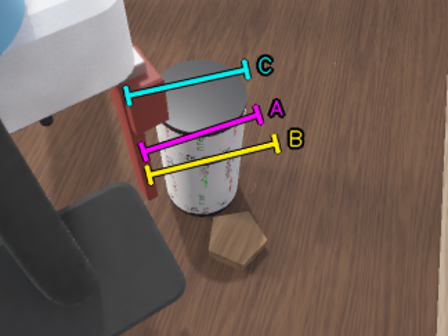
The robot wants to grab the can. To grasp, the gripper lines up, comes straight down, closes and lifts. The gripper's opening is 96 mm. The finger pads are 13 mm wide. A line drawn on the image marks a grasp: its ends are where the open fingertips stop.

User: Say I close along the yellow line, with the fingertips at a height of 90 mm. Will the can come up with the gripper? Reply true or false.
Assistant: false
